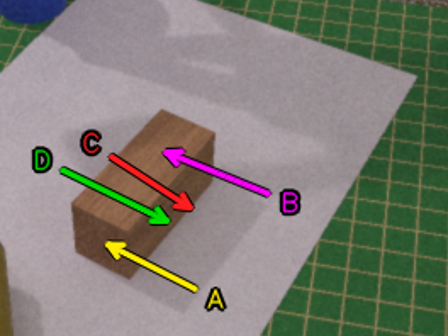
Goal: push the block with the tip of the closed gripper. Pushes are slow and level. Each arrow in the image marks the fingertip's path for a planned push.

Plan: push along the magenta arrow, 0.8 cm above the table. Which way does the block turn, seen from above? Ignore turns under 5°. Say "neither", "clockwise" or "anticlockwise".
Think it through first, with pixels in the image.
The push goes from [267, 193] to [166, 152].
In the image, it goes mostly left.
The center of mass is at [145, 192]. Projected to the push's height, it's at [145, 205].
The push's line passes above the center of mass.
Pushing left, above the center of mass, turns it counterclockwise.
Answer: anticlockwise
